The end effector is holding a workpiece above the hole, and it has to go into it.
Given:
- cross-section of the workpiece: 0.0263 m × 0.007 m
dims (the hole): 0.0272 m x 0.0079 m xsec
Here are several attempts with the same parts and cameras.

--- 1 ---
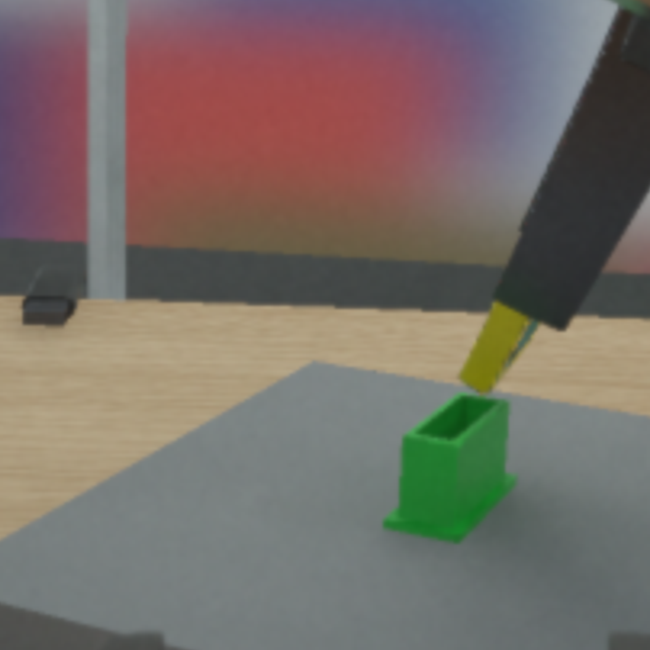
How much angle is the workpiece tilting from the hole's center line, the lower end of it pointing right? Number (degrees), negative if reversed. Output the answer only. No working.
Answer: -19.7
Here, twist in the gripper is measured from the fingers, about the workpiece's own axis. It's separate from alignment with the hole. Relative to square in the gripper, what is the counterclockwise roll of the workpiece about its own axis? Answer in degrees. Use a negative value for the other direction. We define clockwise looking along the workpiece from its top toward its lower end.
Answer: -10.5
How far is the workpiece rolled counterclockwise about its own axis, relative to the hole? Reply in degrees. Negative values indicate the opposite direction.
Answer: 1.2
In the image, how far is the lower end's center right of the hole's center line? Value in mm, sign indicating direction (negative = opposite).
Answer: 6.0
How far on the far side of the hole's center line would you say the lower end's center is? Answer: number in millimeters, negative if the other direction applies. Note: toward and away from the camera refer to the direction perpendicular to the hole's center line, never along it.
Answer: 14.7
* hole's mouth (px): (458, 416)
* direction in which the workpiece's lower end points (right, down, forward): [-0.36, 0.78, 0.51]

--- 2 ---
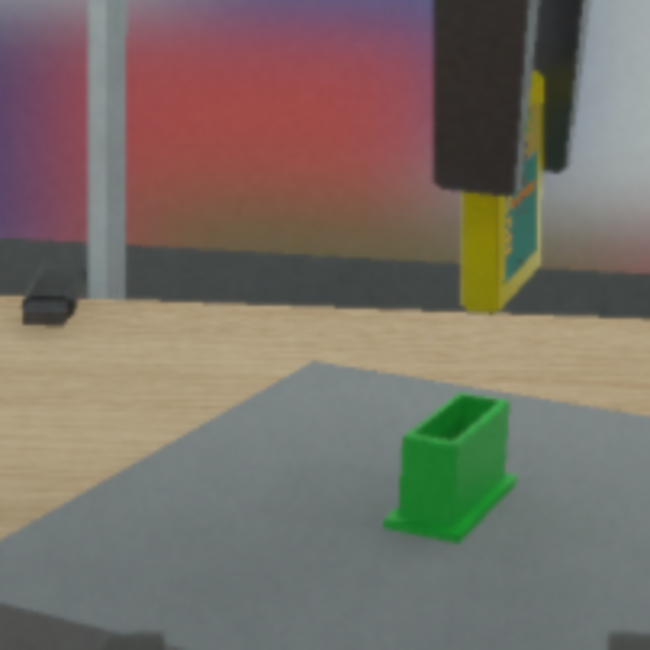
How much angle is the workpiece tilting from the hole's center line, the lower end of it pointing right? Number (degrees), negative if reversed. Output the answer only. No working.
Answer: 3.3
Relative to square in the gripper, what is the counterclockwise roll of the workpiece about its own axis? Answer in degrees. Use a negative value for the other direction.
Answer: -0.1
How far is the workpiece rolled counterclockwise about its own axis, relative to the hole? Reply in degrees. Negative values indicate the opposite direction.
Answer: 0.0
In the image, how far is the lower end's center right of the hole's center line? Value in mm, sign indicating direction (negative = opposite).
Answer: 6.8
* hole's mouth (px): (458, 416)
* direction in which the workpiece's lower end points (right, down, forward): [0.02, 0.93, 0.36]
